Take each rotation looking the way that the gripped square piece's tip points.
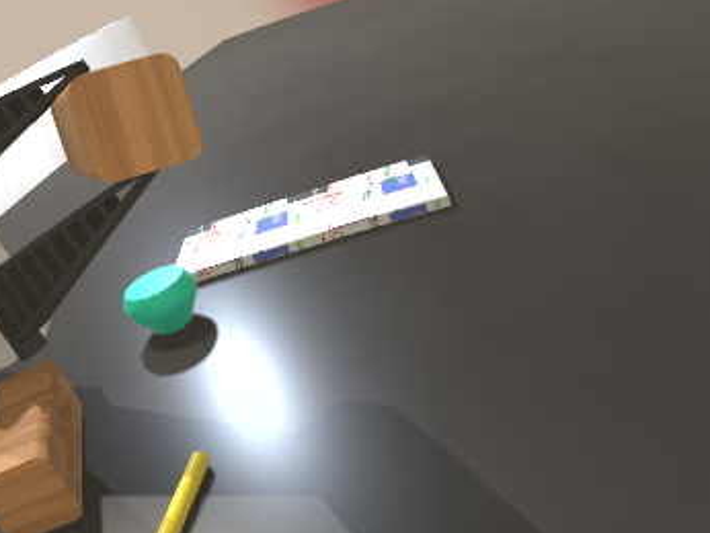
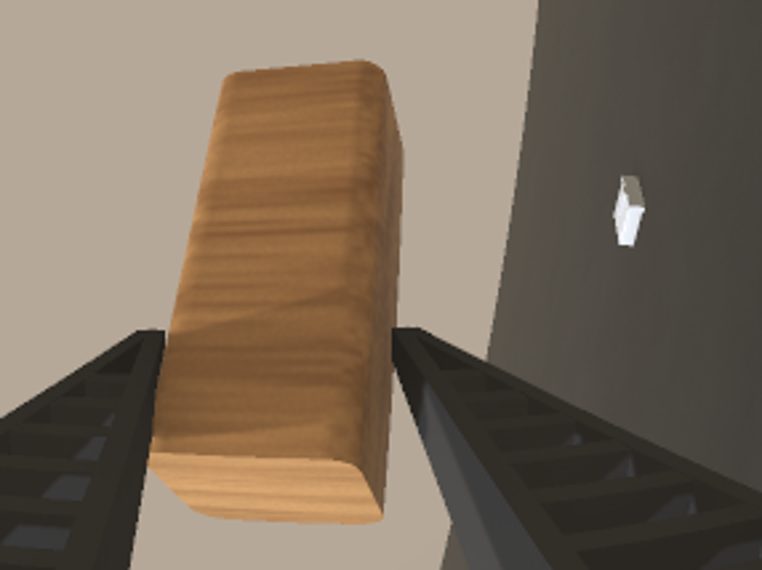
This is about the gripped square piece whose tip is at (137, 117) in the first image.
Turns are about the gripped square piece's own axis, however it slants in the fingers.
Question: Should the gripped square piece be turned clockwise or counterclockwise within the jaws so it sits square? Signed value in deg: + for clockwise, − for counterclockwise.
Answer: 16

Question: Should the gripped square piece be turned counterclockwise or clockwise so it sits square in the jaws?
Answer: clockwise
